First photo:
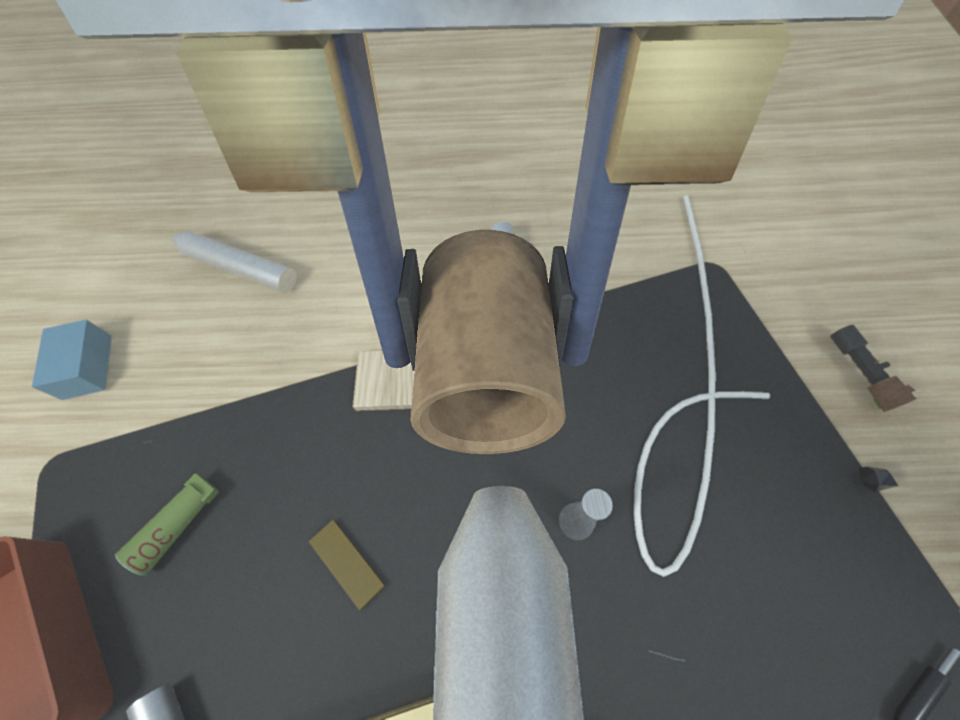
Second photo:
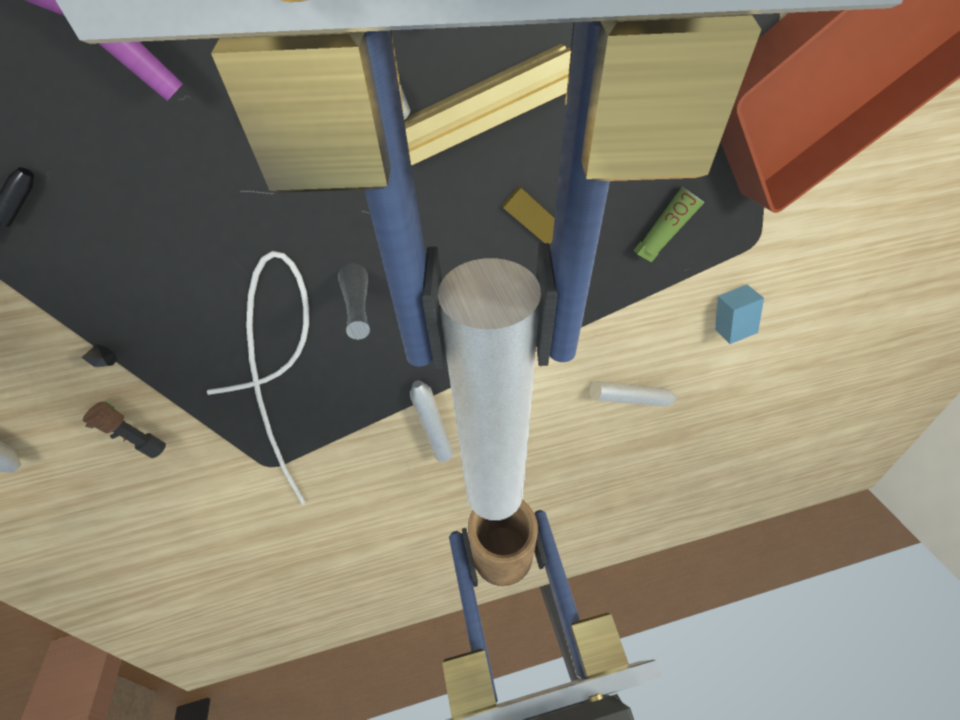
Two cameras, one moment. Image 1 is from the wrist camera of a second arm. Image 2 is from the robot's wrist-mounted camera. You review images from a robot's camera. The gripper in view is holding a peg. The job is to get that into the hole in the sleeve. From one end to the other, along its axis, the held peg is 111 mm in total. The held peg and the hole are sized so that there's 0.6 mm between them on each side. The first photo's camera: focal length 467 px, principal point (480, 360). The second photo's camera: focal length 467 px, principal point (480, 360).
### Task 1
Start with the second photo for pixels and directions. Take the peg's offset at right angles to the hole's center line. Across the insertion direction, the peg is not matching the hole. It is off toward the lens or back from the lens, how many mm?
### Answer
Back from the lens, 4.0 mm.

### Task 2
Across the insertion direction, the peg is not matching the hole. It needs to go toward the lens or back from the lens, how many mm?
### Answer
Toward the lens, 4.0 mm.

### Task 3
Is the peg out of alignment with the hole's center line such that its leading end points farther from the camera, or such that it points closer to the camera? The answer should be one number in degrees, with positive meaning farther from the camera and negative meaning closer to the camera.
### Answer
0
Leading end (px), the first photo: (499, 495)
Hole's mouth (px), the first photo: (488, 424)
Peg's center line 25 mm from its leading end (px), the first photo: (505, 665)
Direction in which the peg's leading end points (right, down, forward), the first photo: [-0.01, -0.82, 0.57]
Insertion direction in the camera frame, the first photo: [-0.01, -0.82, 0.57]
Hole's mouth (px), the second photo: (502, 526)
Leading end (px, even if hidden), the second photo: (495, 505)
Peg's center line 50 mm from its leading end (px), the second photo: (493, 441)
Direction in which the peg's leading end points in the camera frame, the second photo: [0.04, 0.63, 0.78]
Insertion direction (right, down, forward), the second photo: [0.04, 0.63, 0.78]
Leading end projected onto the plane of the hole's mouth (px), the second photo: (495, 516)
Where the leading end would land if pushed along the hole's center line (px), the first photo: (497, 434)
